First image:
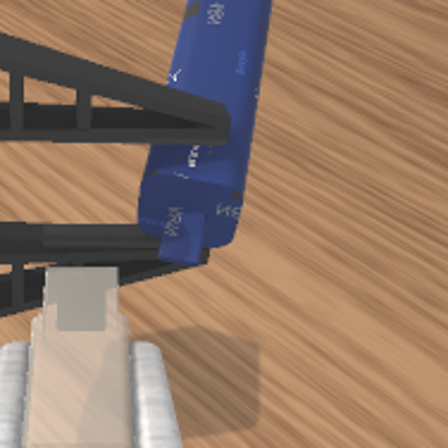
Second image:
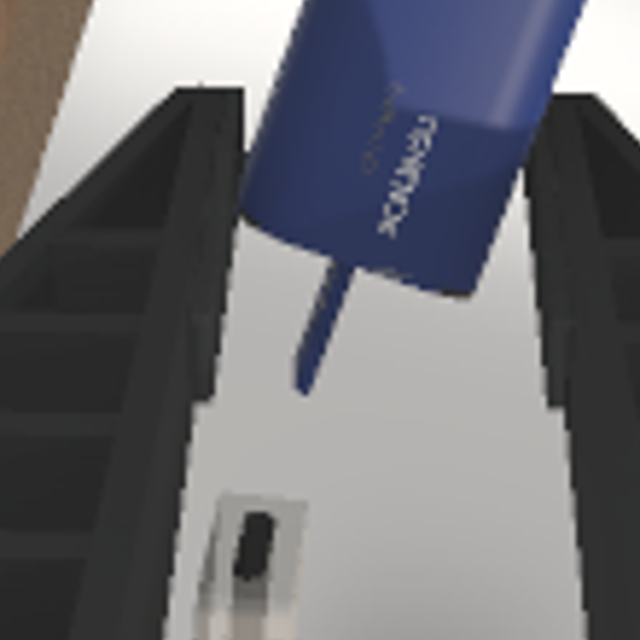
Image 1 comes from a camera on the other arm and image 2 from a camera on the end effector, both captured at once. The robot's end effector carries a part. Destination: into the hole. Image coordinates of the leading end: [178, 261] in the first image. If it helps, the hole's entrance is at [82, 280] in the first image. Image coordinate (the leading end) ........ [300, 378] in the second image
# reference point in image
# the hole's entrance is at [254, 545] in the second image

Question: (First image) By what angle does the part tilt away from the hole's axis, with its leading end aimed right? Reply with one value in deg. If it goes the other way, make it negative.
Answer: -13

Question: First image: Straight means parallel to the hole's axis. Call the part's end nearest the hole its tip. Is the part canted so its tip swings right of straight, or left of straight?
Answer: Left

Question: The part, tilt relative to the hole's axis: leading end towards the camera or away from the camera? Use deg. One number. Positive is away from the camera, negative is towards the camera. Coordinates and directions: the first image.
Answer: 13

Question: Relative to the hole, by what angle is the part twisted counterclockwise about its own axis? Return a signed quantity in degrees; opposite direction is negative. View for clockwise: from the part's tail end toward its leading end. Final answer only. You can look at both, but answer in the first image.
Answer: 3

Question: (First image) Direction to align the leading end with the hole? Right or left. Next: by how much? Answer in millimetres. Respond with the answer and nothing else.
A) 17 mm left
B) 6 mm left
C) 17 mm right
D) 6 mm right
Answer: A

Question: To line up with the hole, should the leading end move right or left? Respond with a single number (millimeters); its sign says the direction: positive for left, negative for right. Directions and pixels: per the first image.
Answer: 17
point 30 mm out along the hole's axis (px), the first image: [84, 186]
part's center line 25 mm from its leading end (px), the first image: [197, 163]
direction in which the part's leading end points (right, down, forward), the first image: [-0.22, 0.79, -0.58]
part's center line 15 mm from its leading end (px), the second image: [367, 196]
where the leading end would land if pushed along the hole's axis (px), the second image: [296, 422]
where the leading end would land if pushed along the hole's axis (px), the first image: [179, 275]

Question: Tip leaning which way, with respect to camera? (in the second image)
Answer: Toward the camera.
